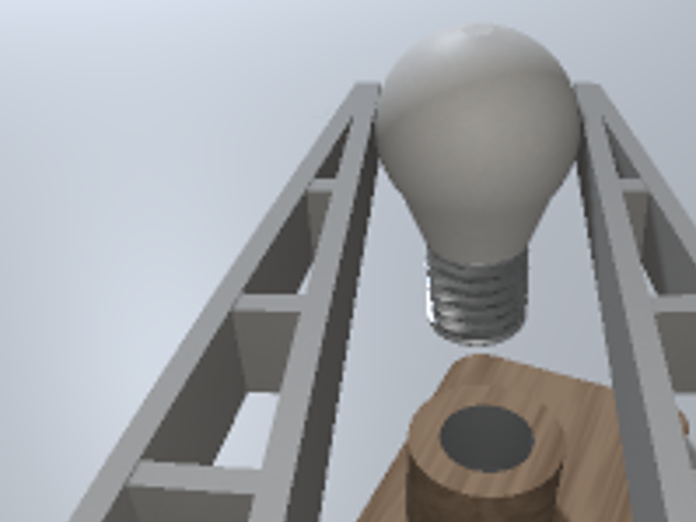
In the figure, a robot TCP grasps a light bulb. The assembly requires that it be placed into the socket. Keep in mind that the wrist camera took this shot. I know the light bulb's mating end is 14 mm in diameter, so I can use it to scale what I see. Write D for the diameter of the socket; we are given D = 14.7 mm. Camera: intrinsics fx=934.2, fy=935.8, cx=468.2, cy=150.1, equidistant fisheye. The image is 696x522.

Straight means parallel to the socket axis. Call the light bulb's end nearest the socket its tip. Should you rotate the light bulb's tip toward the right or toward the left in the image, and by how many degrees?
Toward the left, 4°
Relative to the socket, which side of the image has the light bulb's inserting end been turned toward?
Right
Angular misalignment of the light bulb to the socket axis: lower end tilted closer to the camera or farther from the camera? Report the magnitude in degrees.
1° farther
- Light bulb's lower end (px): (477, 317)
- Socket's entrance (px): (487, 437)
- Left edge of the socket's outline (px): (439, 433)
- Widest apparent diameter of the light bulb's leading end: 96 px
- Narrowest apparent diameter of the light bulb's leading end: 60 px
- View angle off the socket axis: 44°
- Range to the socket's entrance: 14.6 cm
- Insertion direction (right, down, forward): [-0.06, 0.88, 0.47]
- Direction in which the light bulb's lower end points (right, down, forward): [0.00, 0.88, 0.48]
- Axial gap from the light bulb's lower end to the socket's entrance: 23.7 mm
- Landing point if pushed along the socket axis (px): (466, 436)
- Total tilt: 4°
